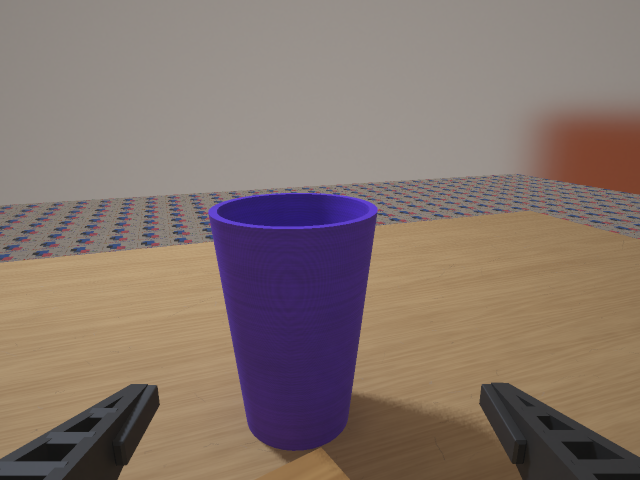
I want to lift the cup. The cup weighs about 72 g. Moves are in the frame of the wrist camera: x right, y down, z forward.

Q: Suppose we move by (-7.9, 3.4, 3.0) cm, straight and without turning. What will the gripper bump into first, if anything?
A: Nothing

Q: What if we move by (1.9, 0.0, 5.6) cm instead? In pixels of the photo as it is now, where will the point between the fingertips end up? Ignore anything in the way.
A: (376, 334)

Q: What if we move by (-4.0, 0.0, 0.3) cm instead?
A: (130, 389)

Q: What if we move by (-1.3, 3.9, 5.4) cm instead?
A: (280, 453)

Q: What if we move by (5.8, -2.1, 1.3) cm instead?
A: (562, 286)

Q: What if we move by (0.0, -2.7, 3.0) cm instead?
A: (319, 257)

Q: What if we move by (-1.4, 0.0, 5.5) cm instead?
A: (278, 335)

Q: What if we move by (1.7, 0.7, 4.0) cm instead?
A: (375, 370)

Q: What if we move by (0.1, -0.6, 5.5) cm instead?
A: (321, 317)
